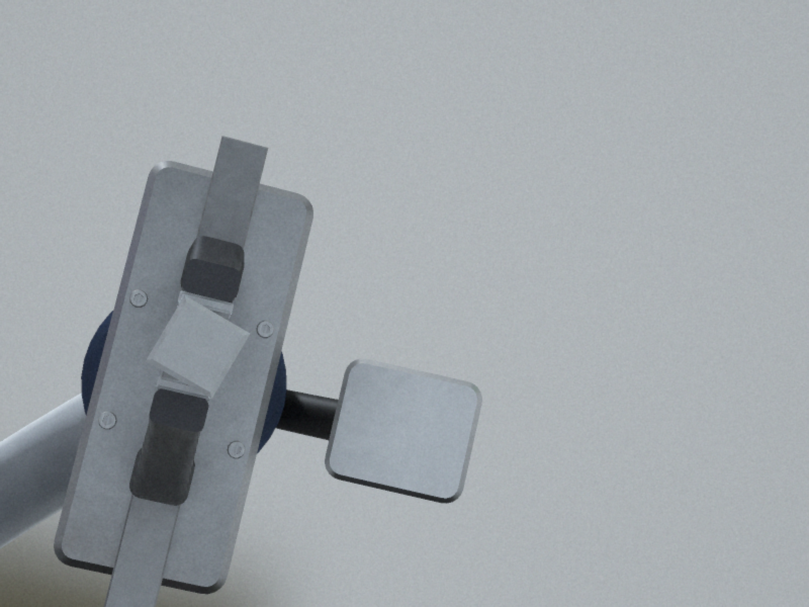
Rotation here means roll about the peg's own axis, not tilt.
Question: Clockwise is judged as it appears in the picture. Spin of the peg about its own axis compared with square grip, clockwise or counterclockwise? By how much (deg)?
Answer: 17° clockwise
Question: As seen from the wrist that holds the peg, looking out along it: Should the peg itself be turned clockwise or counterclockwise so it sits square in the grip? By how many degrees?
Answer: 17° clockwise
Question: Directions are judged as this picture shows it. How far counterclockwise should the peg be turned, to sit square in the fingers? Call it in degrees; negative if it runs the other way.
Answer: 17
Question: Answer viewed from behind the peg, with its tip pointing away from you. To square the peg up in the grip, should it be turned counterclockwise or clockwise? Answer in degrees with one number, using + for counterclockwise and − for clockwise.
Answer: -17
